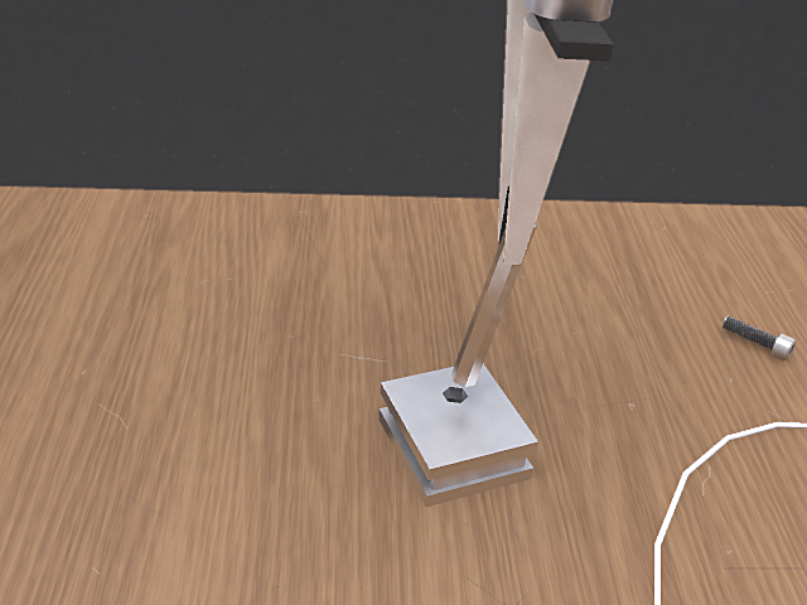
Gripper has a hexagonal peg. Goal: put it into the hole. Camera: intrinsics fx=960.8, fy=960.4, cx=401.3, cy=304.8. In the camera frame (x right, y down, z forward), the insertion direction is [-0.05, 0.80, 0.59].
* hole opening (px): (455, 394)
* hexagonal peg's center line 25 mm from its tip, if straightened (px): (468, 335)
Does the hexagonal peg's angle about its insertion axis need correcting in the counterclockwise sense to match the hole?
Yes.
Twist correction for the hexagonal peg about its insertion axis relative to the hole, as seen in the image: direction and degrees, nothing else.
counterclockwise 17°
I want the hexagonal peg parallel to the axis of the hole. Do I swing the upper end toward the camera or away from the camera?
toward
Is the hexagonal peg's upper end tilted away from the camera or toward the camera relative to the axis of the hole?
away
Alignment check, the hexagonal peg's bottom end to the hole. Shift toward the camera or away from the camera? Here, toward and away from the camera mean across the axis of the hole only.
away
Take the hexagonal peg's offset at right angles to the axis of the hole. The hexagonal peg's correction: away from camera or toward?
Away from the camera.
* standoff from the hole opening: 11.9 mm
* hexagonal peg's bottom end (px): (462, 380)
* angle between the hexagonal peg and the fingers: 12°
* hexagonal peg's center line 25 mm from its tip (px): (480, 334)
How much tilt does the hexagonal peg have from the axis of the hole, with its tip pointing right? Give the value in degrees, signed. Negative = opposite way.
-12
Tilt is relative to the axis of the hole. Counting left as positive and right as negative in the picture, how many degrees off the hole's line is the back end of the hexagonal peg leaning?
-12°
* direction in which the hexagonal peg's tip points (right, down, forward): [-0.27, 0.83, 0.50]
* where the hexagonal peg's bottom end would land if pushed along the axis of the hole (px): (460, 399)
